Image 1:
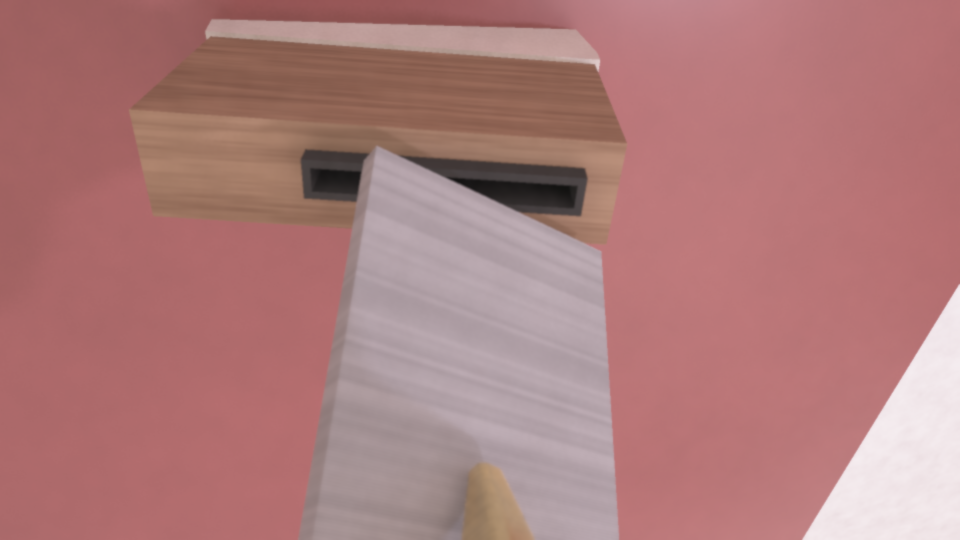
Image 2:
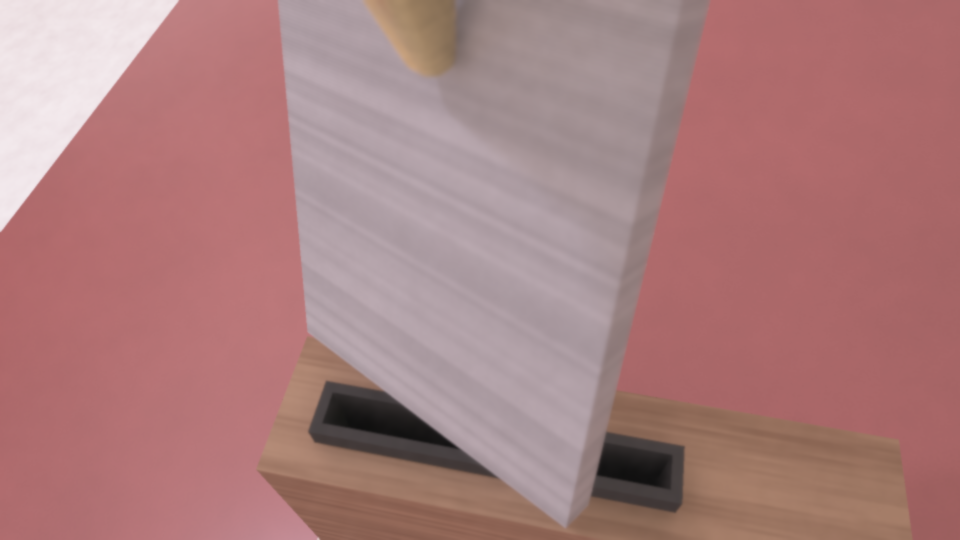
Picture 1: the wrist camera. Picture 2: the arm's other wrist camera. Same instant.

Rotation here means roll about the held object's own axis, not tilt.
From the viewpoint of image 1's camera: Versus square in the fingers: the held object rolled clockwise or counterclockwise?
counterclockwise

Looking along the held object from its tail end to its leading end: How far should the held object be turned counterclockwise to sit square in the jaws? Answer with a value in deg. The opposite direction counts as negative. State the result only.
-2
